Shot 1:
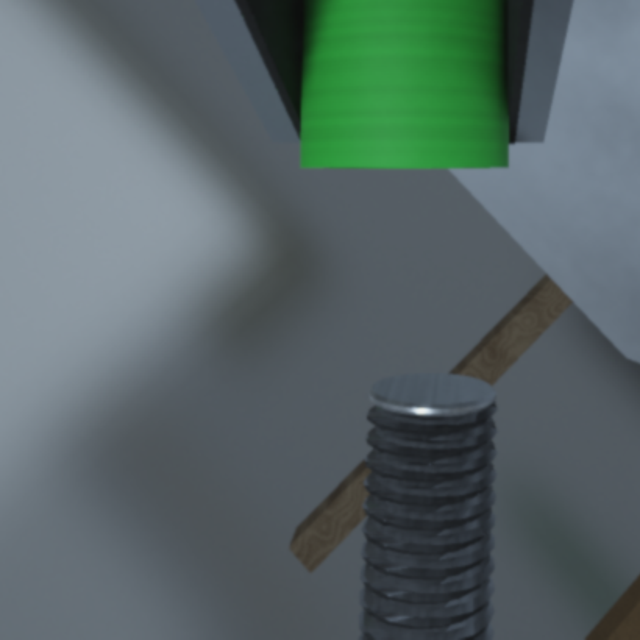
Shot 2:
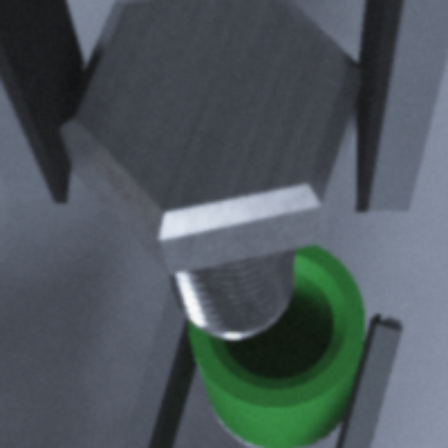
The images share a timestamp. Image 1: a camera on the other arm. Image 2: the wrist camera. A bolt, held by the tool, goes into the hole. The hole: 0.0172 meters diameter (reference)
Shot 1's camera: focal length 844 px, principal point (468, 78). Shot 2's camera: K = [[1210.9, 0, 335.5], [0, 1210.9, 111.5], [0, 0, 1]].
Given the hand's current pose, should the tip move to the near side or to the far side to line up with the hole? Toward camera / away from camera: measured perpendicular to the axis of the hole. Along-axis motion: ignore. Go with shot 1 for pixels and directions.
far side
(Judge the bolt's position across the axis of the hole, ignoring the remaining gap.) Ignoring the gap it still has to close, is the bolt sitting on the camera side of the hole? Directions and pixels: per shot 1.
Yes
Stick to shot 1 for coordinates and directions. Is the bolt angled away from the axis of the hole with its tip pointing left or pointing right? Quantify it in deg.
1° right
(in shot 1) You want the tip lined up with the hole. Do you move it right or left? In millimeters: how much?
4 mm left
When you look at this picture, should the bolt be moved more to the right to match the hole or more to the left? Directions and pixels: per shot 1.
left
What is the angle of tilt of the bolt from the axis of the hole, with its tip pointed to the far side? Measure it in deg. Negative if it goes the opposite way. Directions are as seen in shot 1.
0
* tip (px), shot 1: (432, 387)
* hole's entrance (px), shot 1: (405, 167)
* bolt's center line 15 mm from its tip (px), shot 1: (429, 518)
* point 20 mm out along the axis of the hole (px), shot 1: (404, 327)
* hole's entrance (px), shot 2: (277, 319)
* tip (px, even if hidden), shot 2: (233, 281)
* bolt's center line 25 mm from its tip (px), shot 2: (226, 209)
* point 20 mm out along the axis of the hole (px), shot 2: (273, 275)
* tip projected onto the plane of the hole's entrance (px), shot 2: (244, 339)
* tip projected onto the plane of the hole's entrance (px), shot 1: (433, 167)
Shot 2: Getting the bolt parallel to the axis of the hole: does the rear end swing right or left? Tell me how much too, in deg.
1° left
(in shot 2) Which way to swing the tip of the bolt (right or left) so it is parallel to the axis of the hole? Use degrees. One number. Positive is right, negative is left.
1
